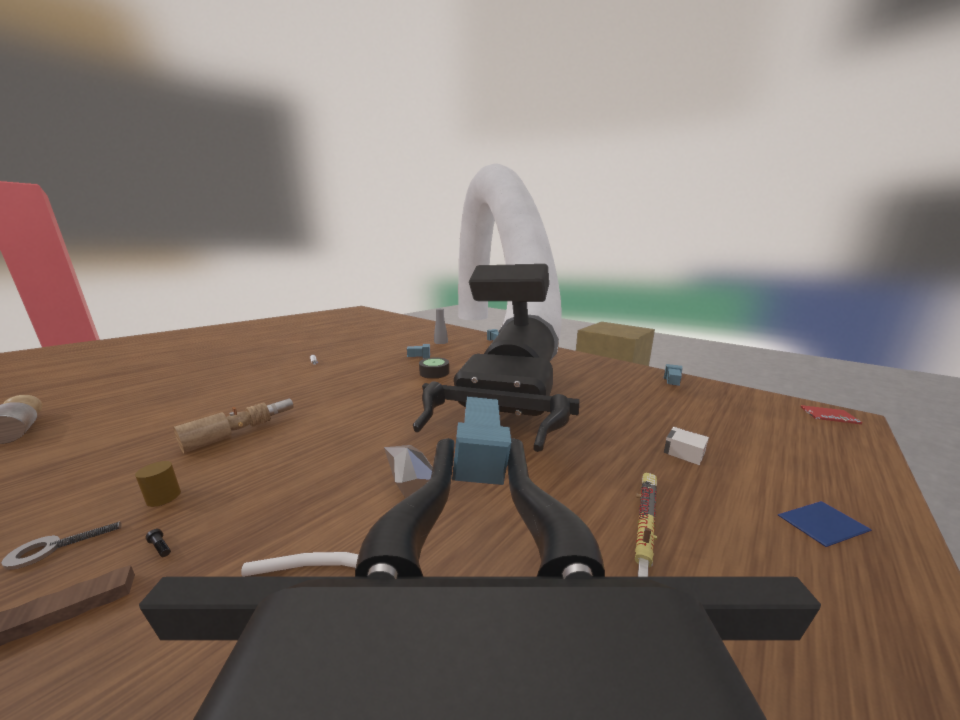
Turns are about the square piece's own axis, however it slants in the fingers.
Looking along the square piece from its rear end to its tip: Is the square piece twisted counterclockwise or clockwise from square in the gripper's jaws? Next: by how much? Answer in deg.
clockwise, 7 degrees
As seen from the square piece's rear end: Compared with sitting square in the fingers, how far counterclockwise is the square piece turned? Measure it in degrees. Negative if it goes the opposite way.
-7
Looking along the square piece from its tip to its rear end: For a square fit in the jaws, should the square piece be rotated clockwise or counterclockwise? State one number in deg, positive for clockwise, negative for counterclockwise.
7
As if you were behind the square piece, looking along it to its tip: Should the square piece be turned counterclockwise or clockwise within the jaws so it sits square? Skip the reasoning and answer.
counterclockwise
